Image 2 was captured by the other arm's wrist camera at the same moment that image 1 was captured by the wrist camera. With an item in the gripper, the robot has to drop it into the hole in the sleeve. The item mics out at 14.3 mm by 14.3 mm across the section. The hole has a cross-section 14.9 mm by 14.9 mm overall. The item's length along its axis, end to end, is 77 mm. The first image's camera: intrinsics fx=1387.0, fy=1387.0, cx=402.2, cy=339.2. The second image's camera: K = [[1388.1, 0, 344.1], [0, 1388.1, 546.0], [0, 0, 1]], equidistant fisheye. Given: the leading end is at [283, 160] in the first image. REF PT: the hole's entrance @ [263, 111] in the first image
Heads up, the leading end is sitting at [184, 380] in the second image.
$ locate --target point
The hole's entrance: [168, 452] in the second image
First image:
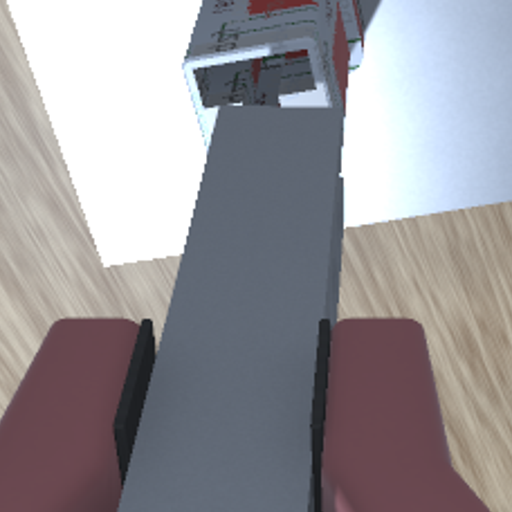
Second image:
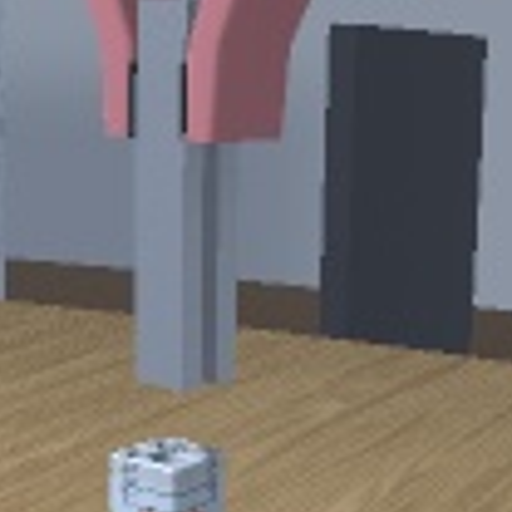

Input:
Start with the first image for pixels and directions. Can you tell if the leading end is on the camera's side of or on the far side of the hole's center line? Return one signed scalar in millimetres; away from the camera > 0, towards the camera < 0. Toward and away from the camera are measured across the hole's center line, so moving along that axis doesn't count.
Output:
-1.9
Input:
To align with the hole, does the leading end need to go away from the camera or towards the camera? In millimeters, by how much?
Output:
away, 1.9 mm
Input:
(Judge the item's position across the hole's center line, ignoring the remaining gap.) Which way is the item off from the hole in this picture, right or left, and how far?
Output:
Right, 3.5 mm
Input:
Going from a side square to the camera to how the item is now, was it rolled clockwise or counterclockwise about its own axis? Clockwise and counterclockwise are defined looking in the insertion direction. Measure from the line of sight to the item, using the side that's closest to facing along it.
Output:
counterclockwise
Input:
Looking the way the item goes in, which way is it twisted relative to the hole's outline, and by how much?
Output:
Clockwise, 11°
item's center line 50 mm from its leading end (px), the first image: [243, 421]
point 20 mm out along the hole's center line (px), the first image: [249, 186]
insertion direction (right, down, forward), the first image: [0.00, -0.57, 0.82]
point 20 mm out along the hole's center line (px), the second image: [168, 358]
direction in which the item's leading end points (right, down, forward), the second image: [-0.03, 0.94, 0.34]
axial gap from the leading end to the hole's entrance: 15.8 mm
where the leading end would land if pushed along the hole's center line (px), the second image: [184, 454]
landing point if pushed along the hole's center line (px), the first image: [292, 103]
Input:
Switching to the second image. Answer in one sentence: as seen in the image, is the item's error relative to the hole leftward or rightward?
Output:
Its error is rightward.
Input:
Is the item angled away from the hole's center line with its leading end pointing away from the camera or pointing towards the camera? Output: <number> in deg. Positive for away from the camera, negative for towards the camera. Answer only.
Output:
0
